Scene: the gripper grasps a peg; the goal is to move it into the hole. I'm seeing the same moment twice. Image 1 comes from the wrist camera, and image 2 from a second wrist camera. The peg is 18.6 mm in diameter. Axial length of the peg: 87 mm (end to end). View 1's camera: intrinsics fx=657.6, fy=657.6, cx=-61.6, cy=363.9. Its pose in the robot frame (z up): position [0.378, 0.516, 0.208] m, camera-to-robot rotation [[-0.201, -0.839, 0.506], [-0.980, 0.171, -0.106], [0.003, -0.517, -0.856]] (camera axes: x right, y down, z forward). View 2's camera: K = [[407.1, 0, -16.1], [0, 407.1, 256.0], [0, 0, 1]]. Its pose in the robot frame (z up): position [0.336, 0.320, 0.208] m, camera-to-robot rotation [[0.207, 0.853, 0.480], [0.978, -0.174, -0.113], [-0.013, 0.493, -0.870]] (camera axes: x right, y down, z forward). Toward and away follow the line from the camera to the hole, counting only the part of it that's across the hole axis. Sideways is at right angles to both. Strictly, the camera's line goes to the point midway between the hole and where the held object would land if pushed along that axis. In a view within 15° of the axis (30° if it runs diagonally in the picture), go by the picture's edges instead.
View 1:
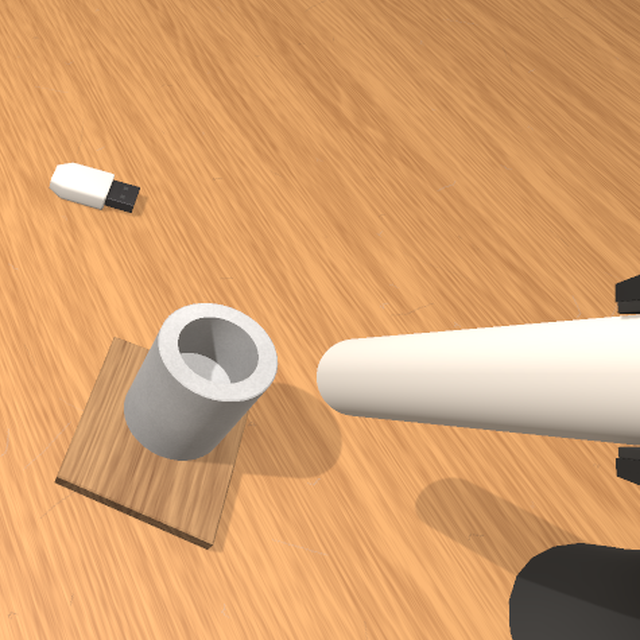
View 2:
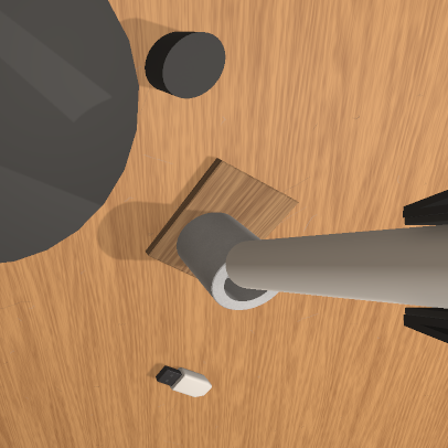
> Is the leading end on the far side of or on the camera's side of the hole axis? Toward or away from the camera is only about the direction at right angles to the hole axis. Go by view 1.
camera's side
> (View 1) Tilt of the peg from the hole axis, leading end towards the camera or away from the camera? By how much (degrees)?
away, 23°
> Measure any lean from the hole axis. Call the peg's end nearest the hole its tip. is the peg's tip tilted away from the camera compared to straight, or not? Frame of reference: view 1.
yes
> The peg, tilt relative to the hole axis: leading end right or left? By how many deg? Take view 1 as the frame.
left, 21°
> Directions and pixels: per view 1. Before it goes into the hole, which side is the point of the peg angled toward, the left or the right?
It's angled toward the left.
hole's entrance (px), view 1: [218, 349]
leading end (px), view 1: [355, 377]
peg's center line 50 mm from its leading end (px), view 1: [545, 379]
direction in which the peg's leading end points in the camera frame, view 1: [0.01, 0.01, 1.00]
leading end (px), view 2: [249, 264]
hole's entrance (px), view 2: [249, 281]
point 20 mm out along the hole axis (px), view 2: [275, 307]
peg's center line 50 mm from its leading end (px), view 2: [370, 265]
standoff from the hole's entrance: 22.9 mm
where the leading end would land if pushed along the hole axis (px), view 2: [220, 238]
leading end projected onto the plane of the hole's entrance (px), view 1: [309, 419]
